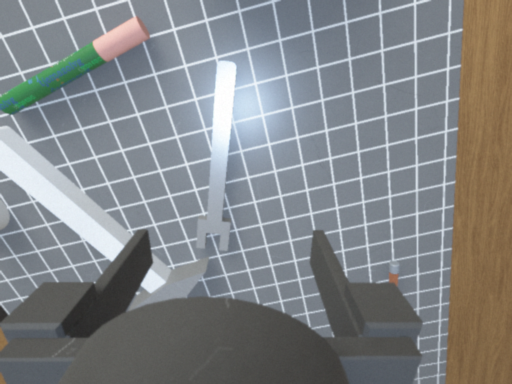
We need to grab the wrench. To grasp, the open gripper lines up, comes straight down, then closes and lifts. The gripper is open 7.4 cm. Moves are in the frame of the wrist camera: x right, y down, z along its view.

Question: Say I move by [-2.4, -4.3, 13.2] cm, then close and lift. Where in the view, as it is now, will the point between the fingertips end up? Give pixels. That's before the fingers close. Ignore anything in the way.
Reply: [219, 174]

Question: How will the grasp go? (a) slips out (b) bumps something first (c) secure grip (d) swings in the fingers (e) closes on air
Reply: c
